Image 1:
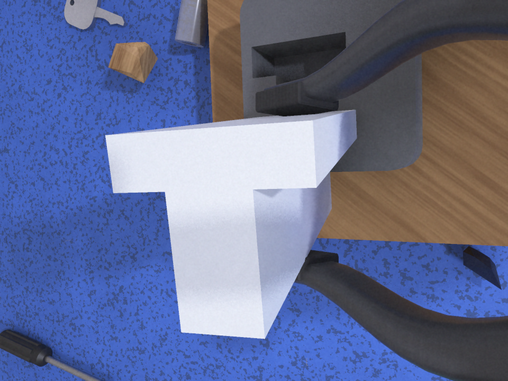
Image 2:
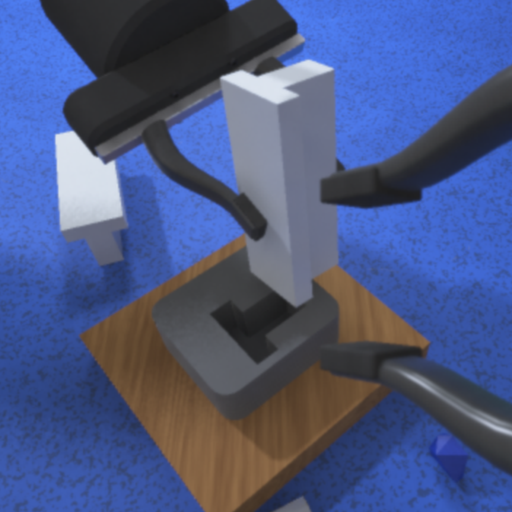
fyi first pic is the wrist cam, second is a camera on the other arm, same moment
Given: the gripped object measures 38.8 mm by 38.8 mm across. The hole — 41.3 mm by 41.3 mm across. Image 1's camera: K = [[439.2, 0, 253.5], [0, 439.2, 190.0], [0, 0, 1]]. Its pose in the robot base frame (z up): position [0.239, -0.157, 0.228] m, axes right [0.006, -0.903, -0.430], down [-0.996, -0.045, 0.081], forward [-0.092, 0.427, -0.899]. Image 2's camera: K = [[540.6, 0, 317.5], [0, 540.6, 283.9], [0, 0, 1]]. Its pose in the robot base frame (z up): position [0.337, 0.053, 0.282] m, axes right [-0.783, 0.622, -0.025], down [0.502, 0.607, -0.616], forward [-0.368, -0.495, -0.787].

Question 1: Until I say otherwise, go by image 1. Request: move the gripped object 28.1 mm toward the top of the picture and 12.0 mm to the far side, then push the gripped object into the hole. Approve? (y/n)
No. Tilt the gripped object's tail end 4.4° toward the top of the picture and 9.8° to the far side, pivoting on its tip. Then make that move, and guide it straight in.
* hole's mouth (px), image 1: [297, 90]
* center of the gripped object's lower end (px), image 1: [308, 161]
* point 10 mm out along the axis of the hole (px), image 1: [289, 87]
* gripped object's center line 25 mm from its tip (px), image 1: [296, 171]
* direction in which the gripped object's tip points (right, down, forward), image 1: [0.28, -0.19, 0.94]
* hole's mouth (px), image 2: [264, 315]
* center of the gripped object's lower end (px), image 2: [301, 272]
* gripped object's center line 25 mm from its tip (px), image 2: [298, 234]
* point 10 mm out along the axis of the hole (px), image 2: [262, 304]
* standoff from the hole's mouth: 5.8 mm
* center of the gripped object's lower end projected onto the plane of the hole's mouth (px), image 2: [301, 279]
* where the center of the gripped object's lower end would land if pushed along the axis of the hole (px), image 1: [313, 161]
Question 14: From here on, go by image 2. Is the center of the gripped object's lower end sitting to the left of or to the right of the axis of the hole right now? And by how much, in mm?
21.9 mm right
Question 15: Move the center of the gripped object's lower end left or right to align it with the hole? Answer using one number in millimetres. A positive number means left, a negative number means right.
+21.9
